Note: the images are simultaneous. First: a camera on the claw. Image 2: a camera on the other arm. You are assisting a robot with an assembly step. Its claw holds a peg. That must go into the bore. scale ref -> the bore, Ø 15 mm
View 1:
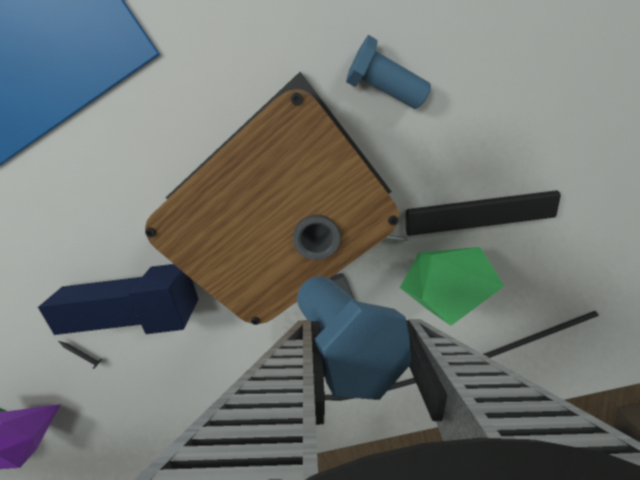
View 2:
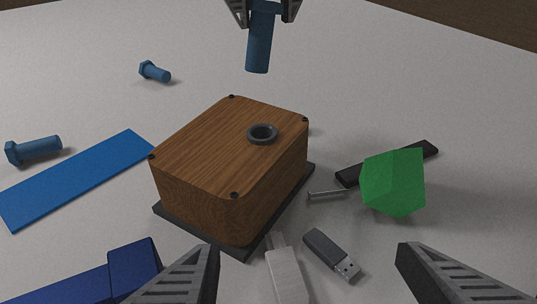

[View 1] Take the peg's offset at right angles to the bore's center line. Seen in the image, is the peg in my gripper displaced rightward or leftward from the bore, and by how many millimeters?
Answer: Leftward, 1.4 mm
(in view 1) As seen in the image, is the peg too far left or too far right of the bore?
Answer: Too far left
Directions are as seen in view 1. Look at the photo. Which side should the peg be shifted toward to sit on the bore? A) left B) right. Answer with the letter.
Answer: B
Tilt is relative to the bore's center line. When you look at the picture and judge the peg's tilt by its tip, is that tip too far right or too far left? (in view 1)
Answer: The tip is too far left.
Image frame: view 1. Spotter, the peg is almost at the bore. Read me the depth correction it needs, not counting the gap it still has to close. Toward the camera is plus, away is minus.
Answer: -0.9 mm
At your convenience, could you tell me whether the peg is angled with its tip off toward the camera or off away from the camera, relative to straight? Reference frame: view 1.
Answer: Away
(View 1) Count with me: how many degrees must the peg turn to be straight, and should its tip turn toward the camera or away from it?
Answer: 15 degrees, toward the camera.
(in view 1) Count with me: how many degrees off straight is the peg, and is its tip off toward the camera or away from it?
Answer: 15 degrees, away from the camera.
